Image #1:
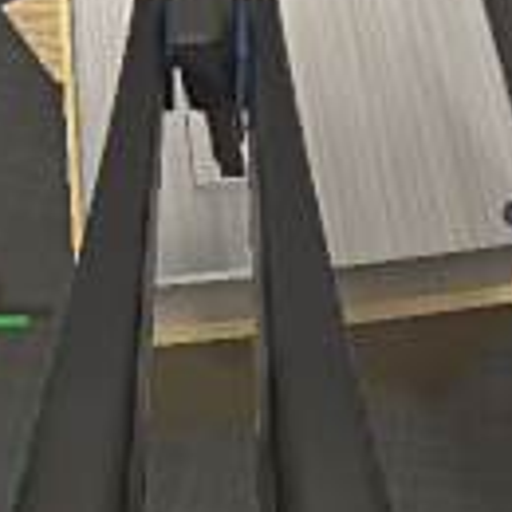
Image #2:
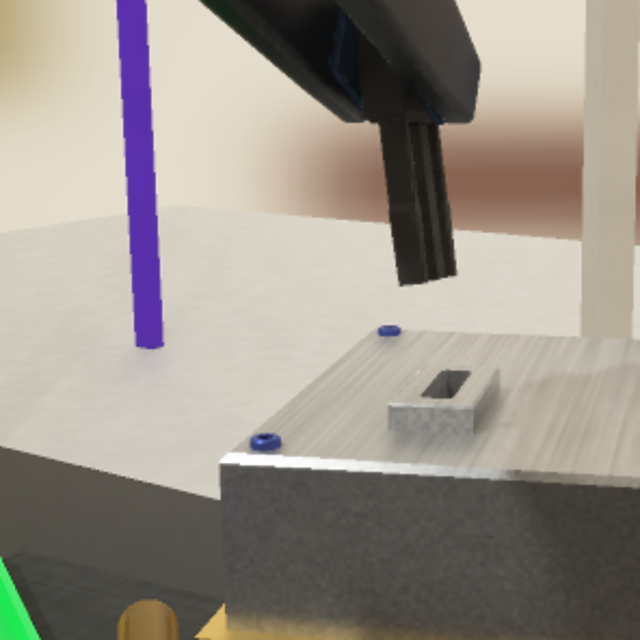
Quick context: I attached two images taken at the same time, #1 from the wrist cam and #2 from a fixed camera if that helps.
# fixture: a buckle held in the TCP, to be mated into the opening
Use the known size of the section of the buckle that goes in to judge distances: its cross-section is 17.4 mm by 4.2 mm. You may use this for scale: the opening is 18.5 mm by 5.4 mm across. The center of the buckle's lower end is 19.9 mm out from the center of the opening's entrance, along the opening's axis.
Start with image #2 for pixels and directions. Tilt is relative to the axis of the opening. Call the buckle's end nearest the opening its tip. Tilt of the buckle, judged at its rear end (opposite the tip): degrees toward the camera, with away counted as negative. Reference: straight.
-8°

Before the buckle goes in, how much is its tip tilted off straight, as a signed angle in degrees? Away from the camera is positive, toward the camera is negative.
-8°

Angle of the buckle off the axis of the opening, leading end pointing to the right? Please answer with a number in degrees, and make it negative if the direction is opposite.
7

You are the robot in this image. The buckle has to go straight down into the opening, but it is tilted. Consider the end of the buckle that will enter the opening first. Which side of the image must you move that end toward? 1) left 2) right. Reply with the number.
1

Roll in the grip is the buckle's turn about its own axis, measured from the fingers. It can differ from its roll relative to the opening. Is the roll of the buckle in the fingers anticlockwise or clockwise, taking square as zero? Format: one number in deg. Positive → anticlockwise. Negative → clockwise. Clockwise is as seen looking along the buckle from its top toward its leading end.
0

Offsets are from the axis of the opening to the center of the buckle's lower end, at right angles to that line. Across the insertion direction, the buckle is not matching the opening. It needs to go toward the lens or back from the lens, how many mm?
Back from the lens, 14 mm.

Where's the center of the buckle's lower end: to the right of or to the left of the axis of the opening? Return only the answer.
Left

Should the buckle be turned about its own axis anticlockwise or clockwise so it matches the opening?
Anticlockwise

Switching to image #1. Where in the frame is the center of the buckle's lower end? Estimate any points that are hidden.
(234, 137)

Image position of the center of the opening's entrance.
(221, 117)

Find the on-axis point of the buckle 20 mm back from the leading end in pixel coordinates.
(217, 71)

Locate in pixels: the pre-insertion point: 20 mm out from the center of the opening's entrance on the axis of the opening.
(223, 66)

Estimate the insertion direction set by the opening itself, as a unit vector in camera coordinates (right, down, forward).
[0.00, 0.54, 0.84]

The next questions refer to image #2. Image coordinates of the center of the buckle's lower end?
(429, 281)

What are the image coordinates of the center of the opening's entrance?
(446, 383)

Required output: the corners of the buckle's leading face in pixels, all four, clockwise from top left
(398, 286), (432, 278), (457, 275), (425, 283)

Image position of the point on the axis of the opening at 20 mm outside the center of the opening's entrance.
(446, 264)

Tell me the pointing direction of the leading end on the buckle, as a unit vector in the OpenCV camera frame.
[0.12, 0.99, 0.07]

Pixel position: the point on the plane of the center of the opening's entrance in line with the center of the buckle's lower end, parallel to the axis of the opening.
(430, 406)

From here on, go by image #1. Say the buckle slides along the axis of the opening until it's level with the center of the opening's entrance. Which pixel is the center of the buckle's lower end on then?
(231, 184)

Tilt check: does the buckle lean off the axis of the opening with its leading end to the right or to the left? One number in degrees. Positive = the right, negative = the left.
9

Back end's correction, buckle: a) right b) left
a
